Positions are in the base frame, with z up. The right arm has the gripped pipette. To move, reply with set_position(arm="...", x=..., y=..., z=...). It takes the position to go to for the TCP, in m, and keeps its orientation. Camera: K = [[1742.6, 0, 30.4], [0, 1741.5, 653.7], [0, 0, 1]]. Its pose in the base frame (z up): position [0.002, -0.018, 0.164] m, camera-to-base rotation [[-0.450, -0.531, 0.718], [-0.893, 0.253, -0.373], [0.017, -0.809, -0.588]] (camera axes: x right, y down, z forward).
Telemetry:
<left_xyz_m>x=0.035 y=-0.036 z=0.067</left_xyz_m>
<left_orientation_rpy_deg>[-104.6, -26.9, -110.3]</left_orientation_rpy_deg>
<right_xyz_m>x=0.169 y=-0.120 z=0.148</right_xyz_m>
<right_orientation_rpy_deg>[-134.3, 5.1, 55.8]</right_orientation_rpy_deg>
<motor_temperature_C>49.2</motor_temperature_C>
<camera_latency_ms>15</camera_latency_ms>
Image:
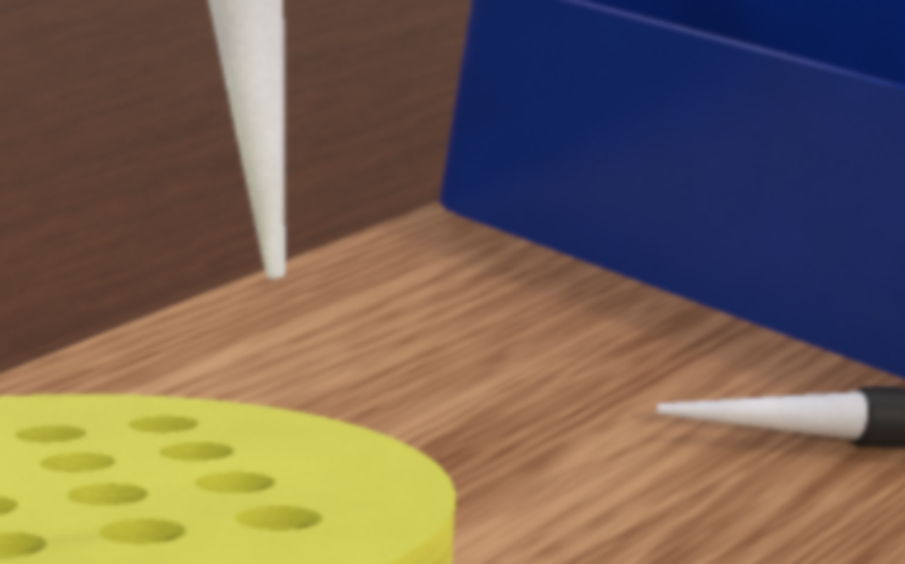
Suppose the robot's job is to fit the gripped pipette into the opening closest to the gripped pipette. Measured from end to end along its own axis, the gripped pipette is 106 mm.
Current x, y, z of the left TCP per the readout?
x=0.035 y=-0.036 z=0.067
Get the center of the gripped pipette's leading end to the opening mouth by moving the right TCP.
set_position(arm="right", x=0.161, y=-0.118, z=0.120)
